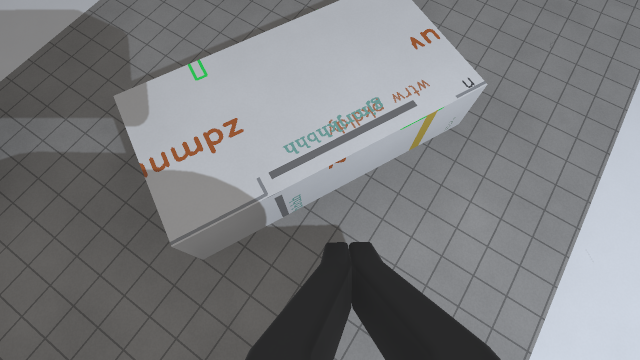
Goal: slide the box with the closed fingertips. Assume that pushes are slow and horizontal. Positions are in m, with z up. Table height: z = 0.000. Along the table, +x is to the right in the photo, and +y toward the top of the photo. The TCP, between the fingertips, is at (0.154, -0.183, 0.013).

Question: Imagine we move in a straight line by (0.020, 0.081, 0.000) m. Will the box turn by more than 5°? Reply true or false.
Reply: true
